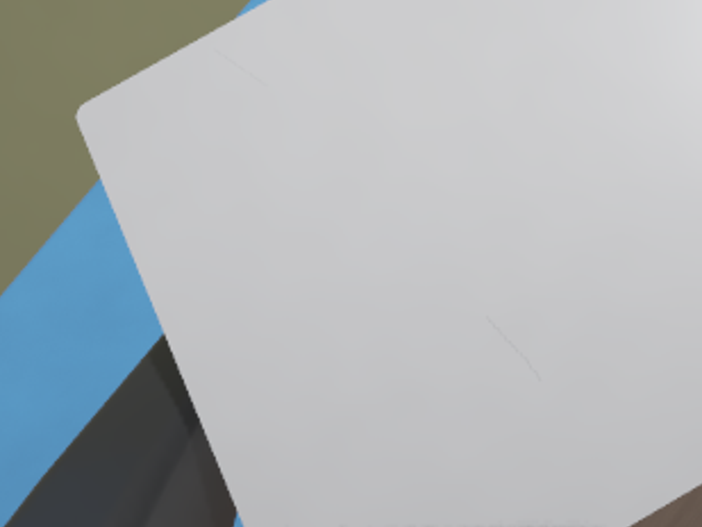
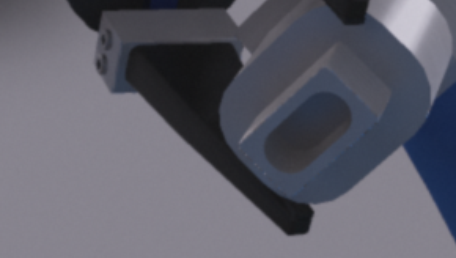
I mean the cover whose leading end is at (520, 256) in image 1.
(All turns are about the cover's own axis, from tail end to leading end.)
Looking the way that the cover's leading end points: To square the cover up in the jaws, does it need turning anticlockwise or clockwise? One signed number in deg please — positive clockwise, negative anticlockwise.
29

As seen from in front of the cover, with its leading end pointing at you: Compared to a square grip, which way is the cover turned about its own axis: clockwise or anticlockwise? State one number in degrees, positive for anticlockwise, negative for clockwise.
-29

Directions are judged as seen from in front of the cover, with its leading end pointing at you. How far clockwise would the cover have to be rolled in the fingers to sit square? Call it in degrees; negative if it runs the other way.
-29
